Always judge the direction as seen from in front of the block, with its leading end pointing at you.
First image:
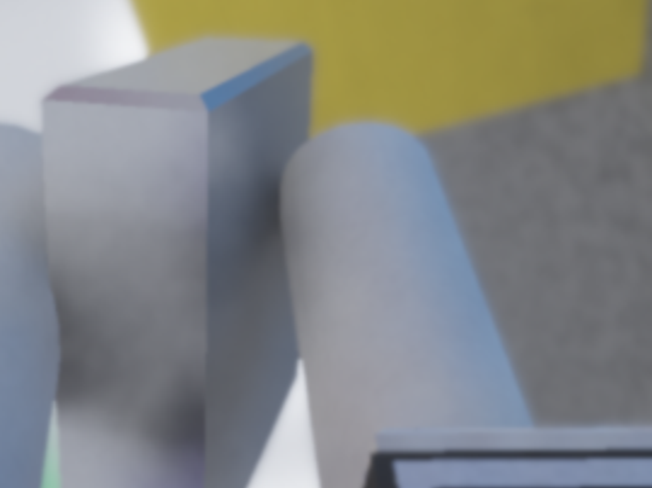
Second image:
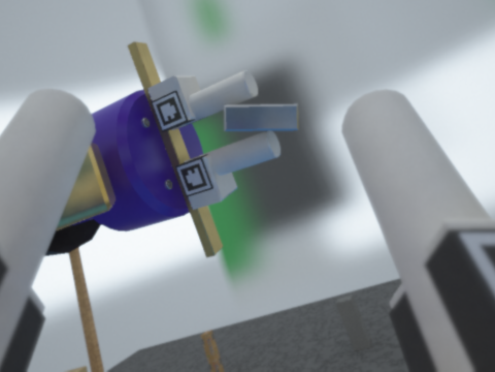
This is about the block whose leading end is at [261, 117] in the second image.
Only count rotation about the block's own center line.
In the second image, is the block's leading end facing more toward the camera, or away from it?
Toward

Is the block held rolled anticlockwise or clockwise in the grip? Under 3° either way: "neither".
Clockwise
